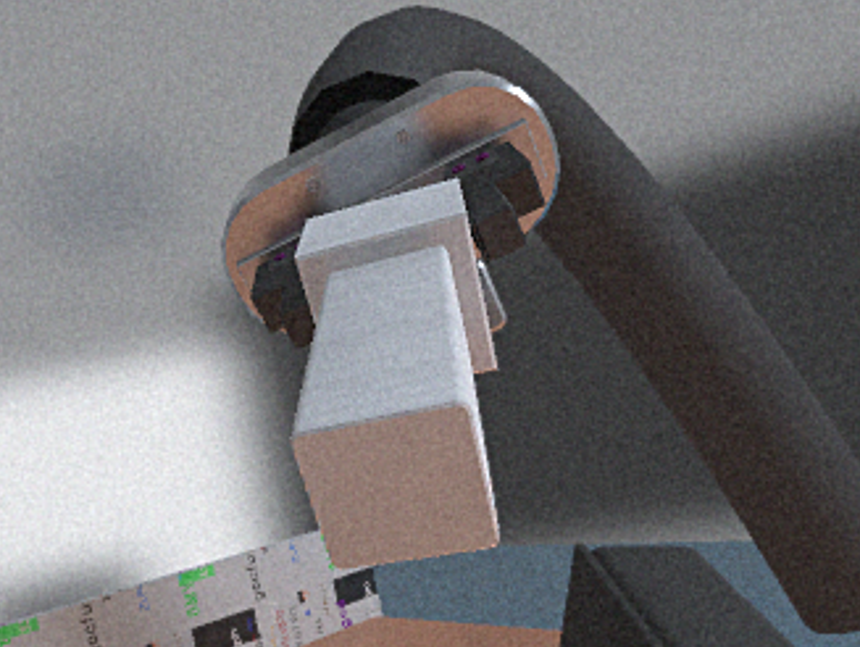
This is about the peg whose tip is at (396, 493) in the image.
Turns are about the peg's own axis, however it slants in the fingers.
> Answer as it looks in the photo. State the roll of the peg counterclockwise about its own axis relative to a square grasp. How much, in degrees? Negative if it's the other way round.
-10
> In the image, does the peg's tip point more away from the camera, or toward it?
toward
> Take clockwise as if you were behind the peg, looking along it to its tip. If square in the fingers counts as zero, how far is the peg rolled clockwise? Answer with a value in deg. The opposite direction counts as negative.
-10
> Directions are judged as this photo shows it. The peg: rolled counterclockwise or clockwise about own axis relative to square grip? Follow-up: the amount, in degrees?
10° clockwise
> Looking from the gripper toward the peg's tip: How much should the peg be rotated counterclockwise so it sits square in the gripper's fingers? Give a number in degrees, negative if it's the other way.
-10
